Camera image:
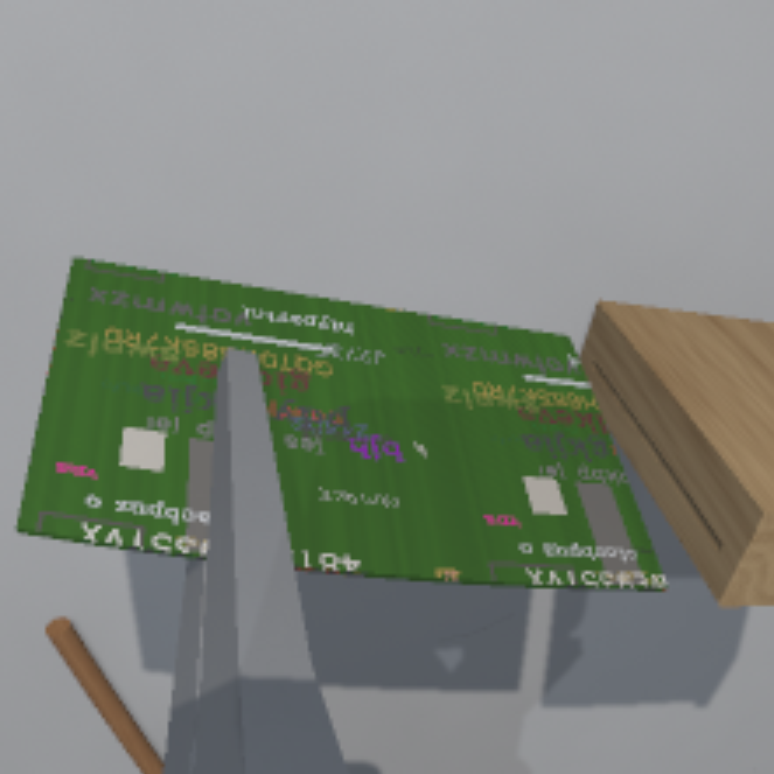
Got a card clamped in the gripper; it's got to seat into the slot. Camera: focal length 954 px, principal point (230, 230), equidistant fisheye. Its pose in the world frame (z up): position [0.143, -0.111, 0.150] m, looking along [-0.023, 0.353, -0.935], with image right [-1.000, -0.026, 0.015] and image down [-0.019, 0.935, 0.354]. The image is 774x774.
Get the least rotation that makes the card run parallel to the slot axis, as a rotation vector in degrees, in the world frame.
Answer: [0, 2, 3]
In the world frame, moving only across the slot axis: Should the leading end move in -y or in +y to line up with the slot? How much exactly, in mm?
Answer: -y, 1.1 mm
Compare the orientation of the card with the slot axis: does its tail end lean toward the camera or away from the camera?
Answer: Toward
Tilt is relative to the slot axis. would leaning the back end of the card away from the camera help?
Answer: yes
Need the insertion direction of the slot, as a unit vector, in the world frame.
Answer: [-0.99, 0.13, 0.00]
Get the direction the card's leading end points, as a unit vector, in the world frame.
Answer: [-0.98, 0.17, -0.04]
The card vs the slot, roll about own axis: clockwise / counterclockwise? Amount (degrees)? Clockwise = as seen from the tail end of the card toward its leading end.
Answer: Clockwise, 13°
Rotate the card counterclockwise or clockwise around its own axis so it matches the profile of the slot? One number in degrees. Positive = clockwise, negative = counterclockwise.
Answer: -13
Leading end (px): (614, 449)
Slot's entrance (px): (648, 442)
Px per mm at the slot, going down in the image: 6.3
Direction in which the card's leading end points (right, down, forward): [0.98, 0.17, 0.12]
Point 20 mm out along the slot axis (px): (536, 434)
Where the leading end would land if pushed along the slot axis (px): (648, 451)
